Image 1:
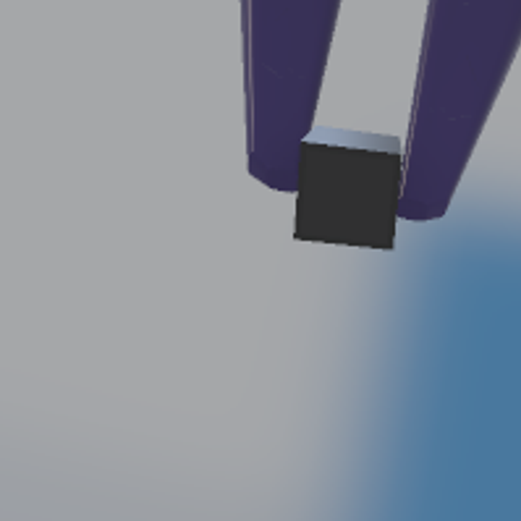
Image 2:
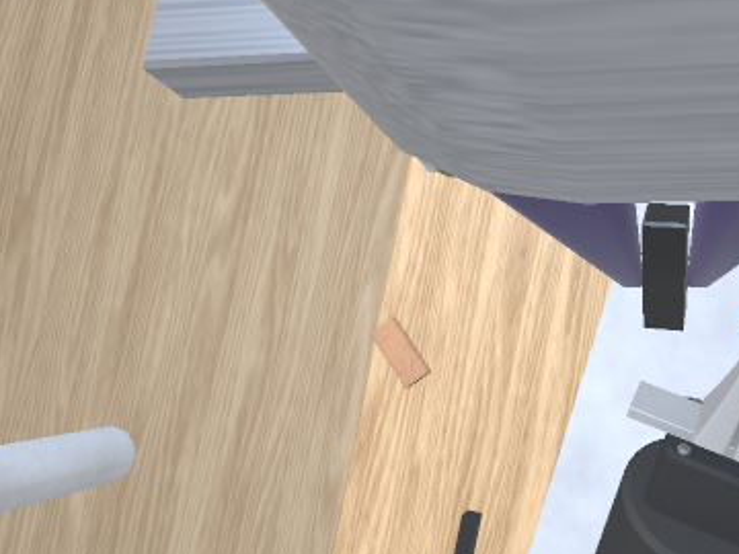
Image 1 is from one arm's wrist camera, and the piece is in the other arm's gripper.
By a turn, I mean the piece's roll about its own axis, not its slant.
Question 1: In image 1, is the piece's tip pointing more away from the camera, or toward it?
Toward

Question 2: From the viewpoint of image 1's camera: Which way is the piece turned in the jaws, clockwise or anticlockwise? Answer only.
Anticlockwise

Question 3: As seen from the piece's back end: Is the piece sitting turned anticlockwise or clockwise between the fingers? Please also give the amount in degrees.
Clockwise, 6°

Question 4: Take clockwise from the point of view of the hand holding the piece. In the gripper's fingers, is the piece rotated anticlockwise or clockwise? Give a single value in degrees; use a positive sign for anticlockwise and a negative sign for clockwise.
-6
